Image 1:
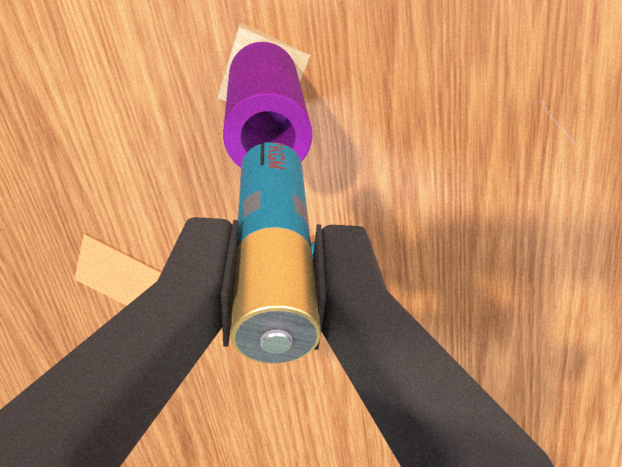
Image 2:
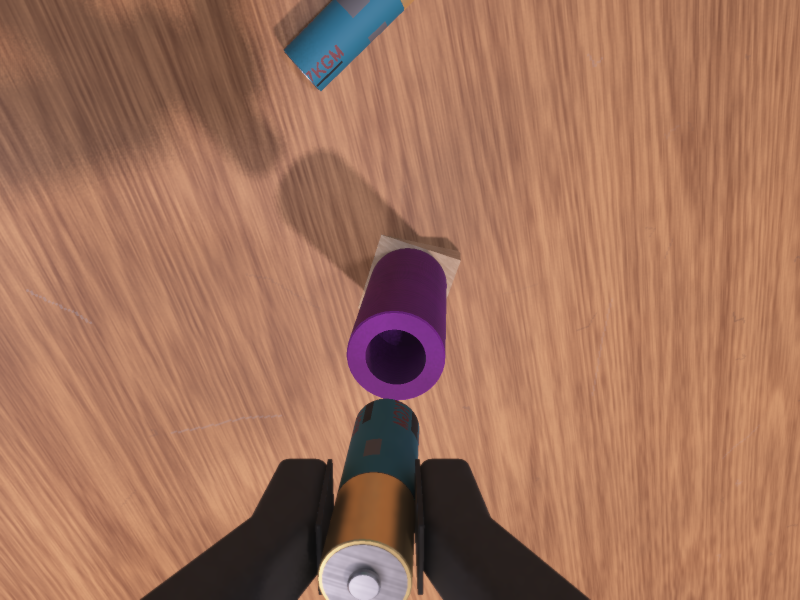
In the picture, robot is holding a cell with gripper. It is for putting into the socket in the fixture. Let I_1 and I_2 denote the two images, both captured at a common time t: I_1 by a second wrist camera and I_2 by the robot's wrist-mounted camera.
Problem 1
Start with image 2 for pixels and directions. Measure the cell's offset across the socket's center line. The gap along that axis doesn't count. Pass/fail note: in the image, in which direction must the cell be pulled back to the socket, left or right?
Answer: Left
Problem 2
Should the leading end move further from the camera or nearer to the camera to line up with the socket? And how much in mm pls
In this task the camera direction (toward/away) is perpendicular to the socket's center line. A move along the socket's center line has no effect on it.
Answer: Nearer, 4.0 mm
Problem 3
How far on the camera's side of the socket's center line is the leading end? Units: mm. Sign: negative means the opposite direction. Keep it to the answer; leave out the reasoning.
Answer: -4.0
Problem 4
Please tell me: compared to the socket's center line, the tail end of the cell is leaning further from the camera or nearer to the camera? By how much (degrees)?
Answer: Nearer, 5°
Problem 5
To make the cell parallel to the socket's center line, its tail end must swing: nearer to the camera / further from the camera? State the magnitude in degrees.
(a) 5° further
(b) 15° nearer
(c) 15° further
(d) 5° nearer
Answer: a
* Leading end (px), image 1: x=271, y=168
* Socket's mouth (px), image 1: x=268, y=137
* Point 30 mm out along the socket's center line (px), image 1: x=272, y=190
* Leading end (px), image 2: x=387, y=427
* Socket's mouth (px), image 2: x=395, y=357
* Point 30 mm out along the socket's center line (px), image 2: x=384, y=419
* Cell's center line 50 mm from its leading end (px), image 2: x=364, y=581
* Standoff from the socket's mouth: 26.8 mm
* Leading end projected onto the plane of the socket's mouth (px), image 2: x=396, y=371
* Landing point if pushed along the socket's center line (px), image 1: x=267, y=123
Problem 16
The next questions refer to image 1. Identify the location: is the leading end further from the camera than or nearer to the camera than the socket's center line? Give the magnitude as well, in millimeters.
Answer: Nearer, 4.1 mm
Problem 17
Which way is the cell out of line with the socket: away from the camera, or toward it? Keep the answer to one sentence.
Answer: It is out of line toward the camera.
